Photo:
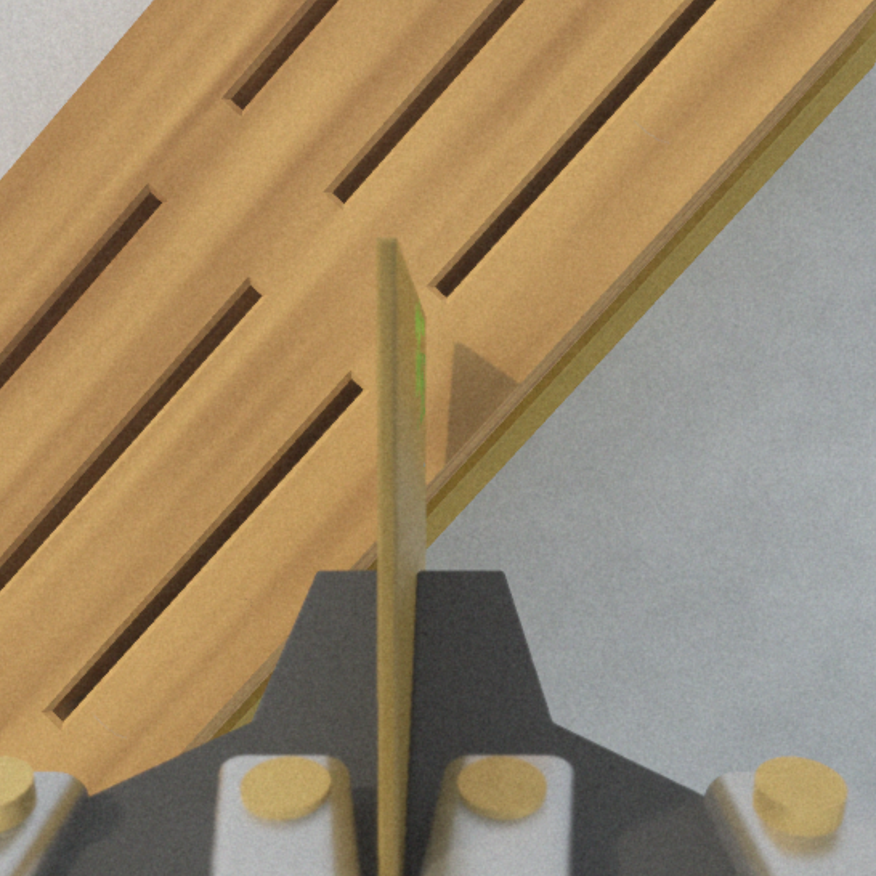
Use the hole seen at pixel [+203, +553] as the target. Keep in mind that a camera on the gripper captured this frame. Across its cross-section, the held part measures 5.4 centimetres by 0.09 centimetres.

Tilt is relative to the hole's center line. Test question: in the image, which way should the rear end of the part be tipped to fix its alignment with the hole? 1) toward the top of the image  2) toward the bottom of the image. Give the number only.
1
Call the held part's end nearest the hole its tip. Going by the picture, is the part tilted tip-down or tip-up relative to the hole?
tip-up
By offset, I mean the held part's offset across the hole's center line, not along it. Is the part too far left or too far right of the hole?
right
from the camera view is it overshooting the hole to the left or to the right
to the right
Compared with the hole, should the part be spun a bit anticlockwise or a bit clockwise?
clockwise
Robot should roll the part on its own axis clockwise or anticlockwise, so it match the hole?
clockwise
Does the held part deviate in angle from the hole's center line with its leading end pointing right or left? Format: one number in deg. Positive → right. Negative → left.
-5
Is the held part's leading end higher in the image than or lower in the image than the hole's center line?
Higher
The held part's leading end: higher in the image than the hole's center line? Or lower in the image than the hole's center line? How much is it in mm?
Higher, 0.9 mm
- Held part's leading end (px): (422, 549)
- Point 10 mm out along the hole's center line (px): (177, 562)
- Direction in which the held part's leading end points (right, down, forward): [0.00, -0.09, 1.00]
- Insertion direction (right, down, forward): [0.09, -0.03, 1.00]
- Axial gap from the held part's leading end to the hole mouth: 1.8 mm
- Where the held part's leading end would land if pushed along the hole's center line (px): (423, 548)
